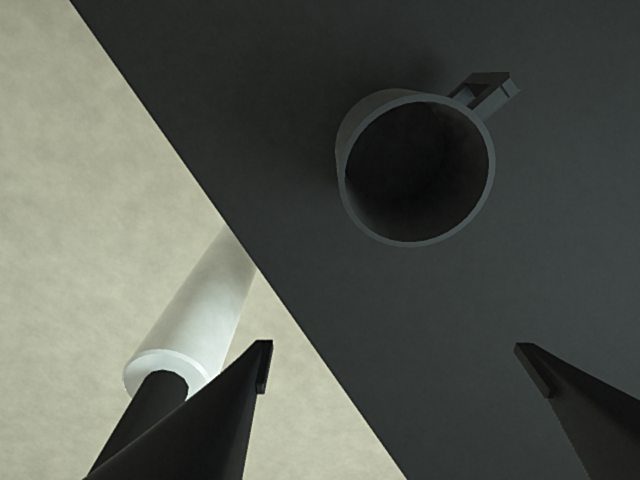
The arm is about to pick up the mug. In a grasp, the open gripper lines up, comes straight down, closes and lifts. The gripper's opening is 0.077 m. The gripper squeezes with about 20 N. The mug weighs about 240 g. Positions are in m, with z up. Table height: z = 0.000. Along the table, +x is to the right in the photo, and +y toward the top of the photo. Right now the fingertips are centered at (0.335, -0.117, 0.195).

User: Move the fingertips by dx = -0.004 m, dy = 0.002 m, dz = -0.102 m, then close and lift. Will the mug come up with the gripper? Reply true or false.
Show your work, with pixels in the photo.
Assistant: Open fingertips: (289, 222) and (423, 223)
Their height above the table: 0.093 m
Way in: clear.
Between the pads: nothing. They close 0.005 m short of it.
Answer: false
